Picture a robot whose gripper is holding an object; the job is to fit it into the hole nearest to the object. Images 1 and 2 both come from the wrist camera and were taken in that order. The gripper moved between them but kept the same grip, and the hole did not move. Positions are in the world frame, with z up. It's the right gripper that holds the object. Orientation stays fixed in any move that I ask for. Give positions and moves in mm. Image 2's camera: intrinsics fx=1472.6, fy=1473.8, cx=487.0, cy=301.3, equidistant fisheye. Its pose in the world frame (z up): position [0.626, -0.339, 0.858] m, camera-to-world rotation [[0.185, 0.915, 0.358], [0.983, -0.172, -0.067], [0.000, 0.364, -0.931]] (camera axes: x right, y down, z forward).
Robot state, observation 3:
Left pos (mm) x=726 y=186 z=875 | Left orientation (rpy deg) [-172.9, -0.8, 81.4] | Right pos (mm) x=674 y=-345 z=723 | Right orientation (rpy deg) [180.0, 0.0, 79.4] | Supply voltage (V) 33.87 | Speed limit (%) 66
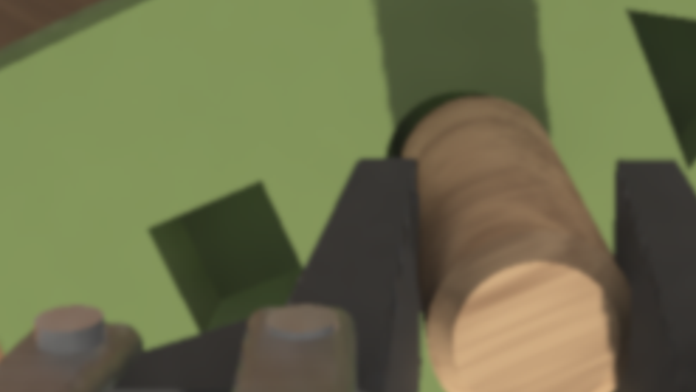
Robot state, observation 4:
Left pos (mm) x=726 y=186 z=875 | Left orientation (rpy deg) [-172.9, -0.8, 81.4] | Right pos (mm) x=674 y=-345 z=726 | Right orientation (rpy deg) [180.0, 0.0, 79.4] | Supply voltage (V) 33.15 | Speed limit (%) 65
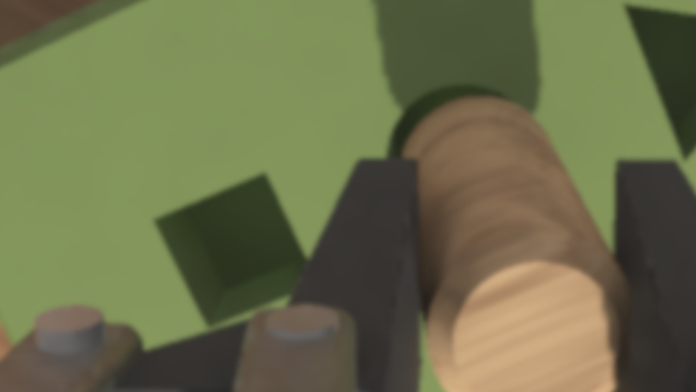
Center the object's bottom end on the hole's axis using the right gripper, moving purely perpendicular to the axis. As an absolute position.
x=674 y=-347 z=726
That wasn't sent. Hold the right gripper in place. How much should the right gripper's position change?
x=0 y=0 z=0
